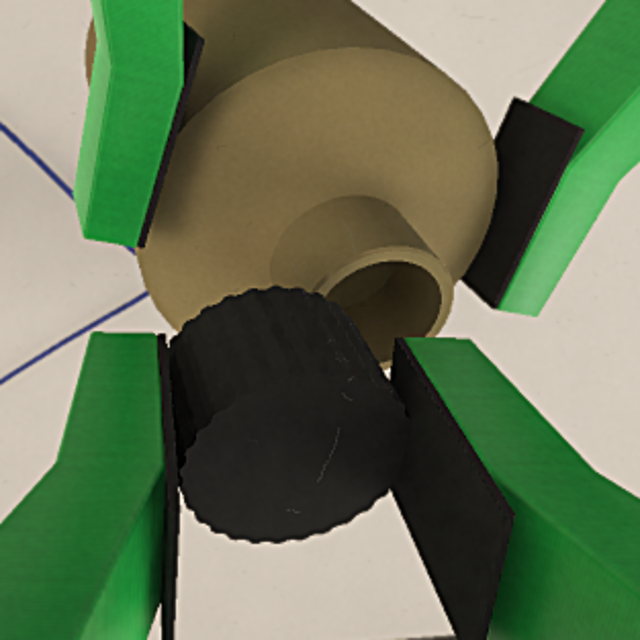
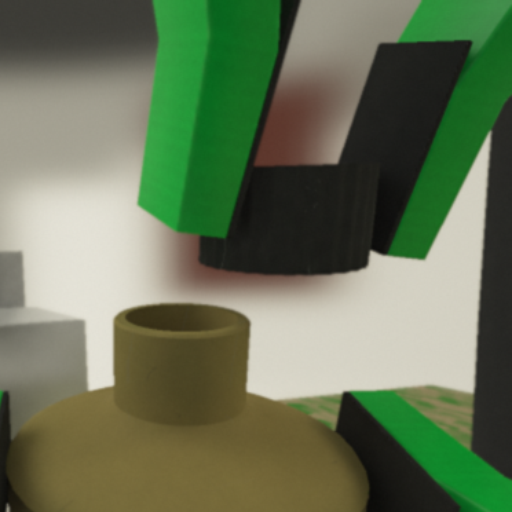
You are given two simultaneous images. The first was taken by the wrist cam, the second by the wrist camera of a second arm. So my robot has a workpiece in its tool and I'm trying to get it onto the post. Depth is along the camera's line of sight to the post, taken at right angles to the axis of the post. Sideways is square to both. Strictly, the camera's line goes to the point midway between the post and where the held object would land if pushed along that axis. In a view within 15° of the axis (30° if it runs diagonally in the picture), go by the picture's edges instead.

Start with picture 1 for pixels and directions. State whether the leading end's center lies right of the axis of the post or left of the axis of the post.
Left
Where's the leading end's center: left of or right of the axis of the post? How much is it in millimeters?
Left, 17 mm
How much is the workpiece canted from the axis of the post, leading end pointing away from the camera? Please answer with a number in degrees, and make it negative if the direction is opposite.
0.0
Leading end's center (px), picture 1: (258,371)
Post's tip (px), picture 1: (377,315)
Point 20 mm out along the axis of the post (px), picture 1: (448,423)
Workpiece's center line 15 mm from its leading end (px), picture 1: (297,463)
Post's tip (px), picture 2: (180,316)
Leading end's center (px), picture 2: (279,262)
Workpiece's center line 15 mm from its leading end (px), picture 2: (286,167)
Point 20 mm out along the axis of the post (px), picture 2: (183,185)
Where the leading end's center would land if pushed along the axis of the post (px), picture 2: (276,305)
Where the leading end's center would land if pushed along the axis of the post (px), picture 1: (243,335)
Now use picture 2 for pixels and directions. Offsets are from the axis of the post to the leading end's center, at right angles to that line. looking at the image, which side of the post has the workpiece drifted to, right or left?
right
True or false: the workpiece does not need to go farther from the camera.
True
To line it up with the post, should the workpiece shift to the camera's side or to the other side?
the camera's side
